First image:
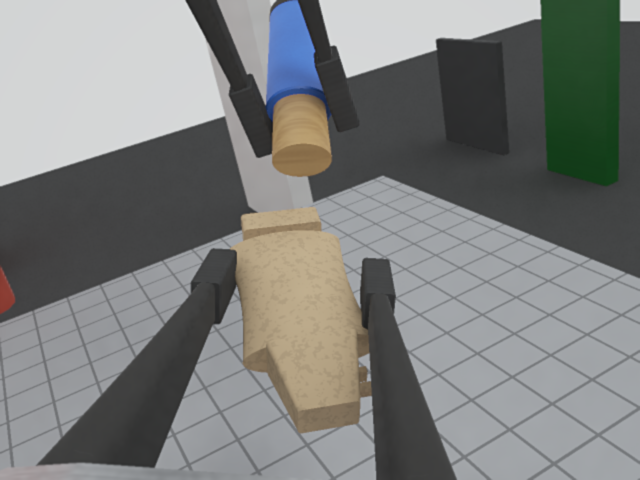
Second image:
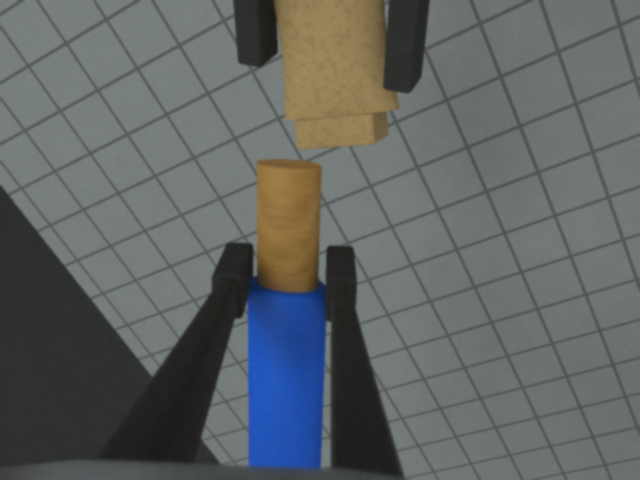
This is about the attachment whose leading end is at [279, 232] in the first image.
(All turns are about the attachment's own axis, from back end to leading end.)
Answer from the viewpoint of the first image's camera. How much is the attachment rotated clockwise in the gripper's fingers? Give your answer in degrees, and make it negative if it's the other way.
-2
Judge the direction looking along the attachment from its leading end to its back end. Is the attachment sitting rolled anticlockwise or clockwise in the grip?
Clockwise
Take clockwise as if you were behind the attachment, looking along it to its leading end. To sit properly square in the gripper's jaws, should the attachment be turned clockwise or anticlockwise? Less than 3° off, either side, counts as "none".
none
